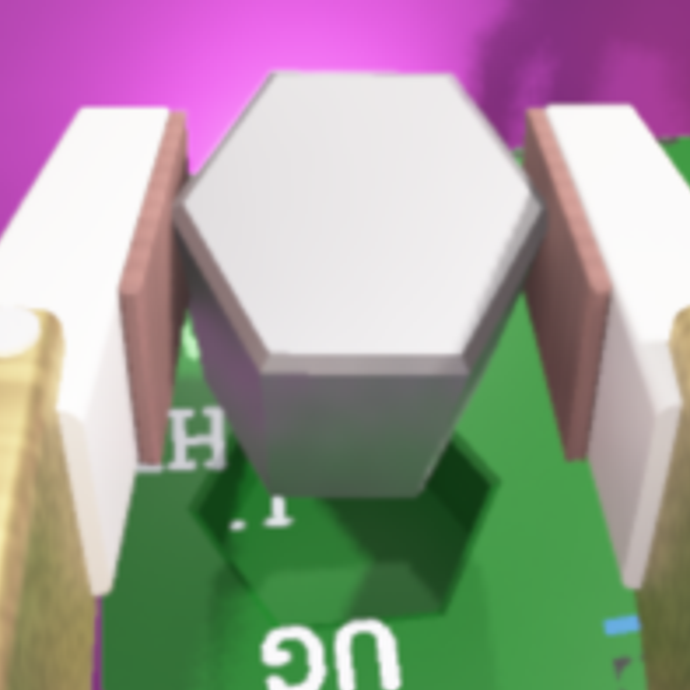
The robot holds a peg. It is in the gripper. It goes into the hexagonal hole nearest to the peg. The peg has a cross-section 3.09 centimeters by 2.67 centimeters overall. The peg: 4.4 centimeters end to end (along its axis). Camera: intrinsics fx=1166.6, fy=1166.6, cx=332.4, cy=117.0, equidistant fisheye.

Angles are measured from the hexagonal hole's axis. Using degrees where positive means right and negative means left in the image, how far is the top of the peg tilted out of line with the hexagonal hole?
1.9°
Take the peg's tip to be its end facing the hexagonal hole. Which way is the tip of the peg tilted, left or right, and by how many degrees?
Left, 1.9 degrees
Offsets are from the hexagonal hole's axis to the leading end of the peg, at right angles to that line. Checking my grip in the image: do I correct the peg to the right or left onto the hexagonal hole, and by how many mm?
Right, 0.7 mm
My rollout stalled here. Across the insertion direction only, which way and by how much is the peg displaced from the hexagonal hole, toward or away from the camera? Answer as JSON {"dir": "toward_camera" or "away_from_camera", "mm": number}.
{"dir": "away_from_camera", "mm": 6.6}
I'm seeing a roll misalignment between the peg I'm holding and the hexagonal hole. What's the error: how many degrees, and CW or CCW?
5.6° CW
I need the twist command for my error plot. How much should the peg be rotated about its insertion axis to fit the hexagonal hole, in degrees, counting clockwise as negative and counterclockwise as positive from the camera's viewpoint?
5.6°
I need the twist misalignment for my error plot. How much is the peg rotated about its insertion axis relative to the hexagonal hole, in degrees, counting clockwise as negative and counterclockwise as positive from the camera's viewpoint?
-5.6°
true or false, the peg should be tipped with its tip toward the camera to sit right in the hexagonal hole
true
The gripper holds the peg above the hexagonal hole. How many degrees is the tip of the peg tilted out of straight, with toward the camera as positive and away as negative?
-12.2°
